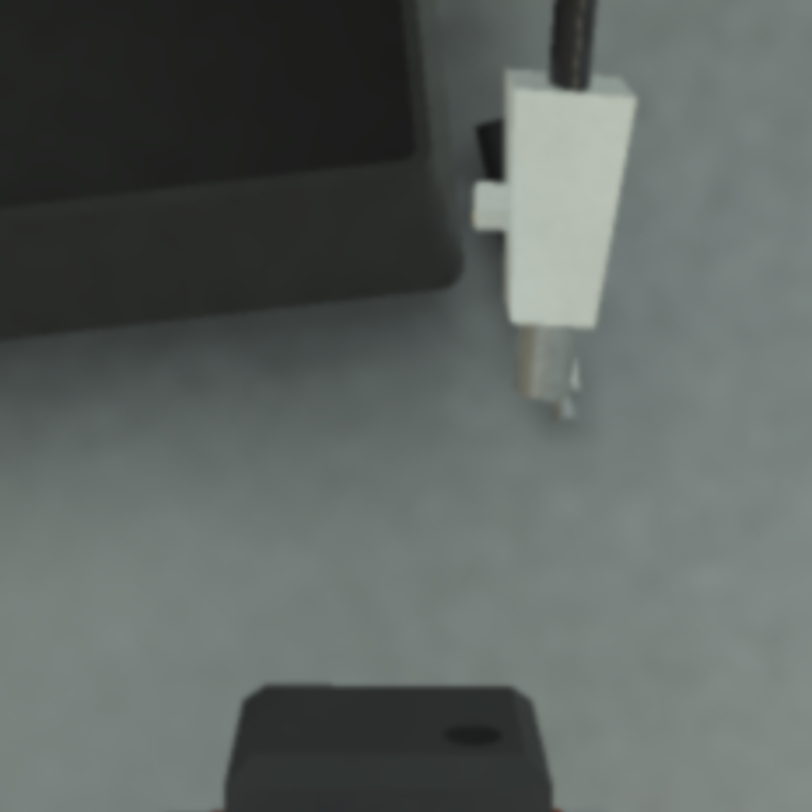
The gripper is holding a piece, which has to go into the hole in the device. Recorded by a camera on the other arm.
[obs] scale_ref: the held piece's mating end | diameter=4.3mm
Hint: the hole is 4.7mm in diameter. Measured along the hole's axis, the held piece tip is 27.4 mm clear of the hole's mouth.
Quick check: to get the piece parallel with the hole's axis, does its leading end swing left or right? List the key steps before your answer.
Leading end at (542, 391)
20 mm back along its center line: (566, 112)
If it were straight, that would be at (550, 108)
The difference has a component of 15.3 px right
At about 14.36 px/mm, that's 15.3 / 14.36 = 1.1 mm
Its rear end leans asin(1.1 / 20) = 3° that way, so its leading end points left
So: right
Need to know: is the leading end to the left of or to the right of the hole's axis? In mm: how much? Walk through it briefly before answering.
Leading end at (542, 391), hole at (472, 735)
Gap along the axis ≈ 27.4 mm
Pushed straight in, it lands at (531, 746)
Its miss has a component of 59.4 px right
Scale that way ≈ 12.93 px/mm
Offset = 59.4 / 12.93 = 4.6 mm
So: 4.6 mm right
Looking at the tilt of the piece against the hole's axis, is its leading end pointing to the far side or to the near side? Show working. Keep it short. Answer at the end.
If it were straight, the piece would be seen about 81° from end-on
It's seen about 74° from end-on
Its rear end leans 81 - 74 = 7° to the near side, so its leading end points to the far side
So: far side
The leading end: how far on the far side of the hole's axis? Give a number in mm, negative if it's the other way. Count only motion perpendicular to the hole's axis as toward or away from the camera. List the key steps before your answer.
Leading end at (542, 391), hole at (472, 735)
Gap along the axis ≈ 27.4 mm
Pushed straight in, it lands at (531, 746)
Its miss has a component of 9.7 px to the near side
Scale that way ≈ 4.3 px/mm
Offset = 9.7 / 4.3 = 2.3 mm
So: -2.3
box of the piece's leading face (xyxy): [512, 383, 571, 400]
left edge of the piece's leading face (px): (512, 389)
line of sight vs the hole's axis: 71 deg
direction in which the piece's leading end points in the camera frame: [-0.08, 0.92, 0.38]
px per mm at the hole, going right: 12.8
